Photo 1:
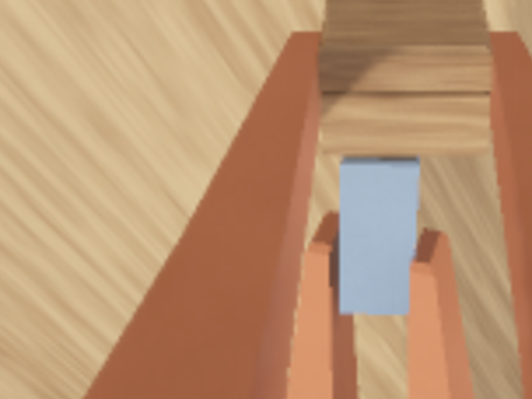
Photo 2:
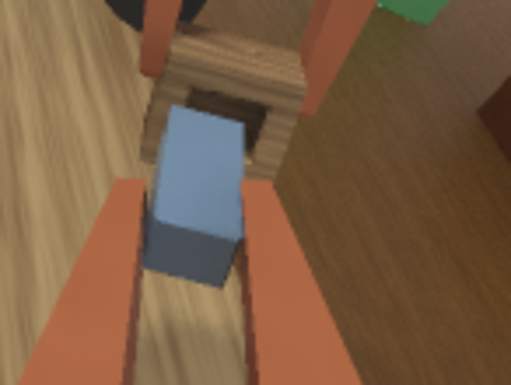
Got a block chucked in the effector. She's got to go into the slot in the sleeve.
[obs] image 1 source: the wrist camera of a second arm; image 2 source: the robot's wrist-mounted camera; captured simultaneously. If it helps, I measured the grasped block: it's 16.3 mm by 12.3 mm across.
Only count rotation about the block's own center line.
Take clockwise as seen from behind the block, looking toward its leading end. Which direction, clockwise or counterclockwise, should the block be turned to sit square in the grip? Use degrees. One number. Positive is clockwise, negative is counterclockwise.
-14.8
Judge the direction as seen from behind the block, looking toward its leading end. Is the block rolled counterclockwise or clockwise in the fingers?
clockwise
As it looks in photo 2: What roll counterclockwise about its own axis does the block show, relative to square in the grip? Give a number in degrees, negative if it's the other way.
-14.8
